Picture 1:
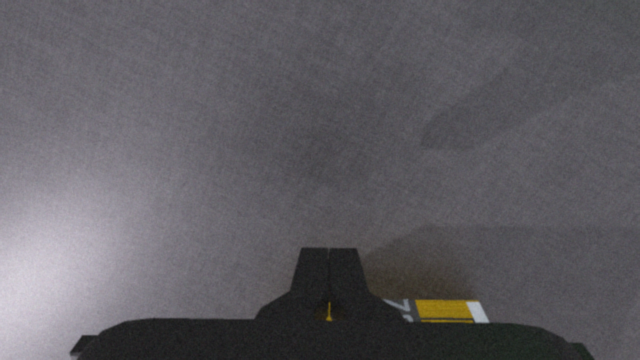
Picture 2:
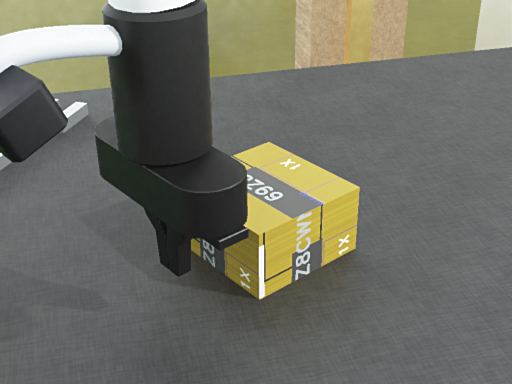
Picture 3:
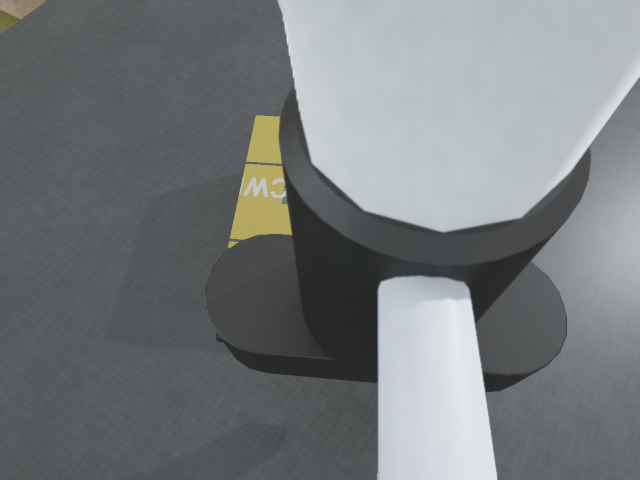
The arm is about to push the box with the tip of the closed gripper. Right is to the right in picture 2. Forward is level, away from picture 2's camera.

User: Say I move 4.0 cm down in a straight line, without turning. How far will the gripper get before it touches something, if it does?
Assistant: About 3.6 cm
